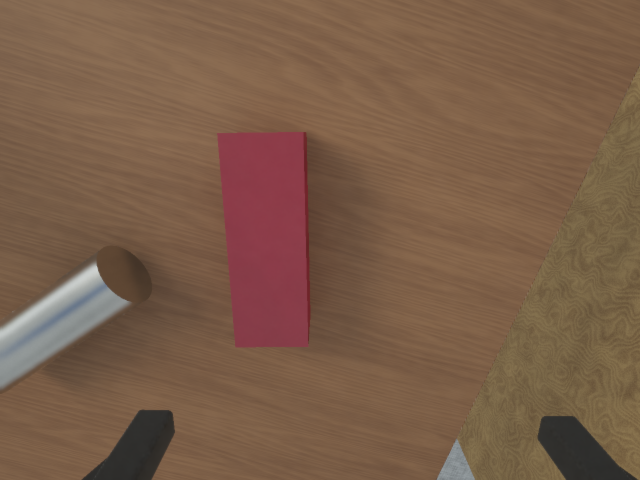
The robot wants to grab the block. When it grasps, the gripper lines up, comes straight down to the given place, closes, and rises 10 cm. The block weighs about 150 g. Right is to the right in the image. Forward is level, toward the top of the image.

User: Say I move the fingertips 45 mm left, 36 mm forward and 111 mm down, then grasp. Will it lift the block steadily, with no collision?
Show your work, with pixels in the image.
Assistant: Open fingertips: (164, 213) and (350, 215)
Their height above the table: 19 mm
Way in: clear.
The fingers overlap it by 16 mm from their tips.
Width at the pads: 41 mm
Once gripped, the pads press on it head-on.
Weight: about 150 g
Center of mass: (271, 239), 14 mm horizontally from the middle of where it's gripped
The pads can hold that.
Answer: Yes.
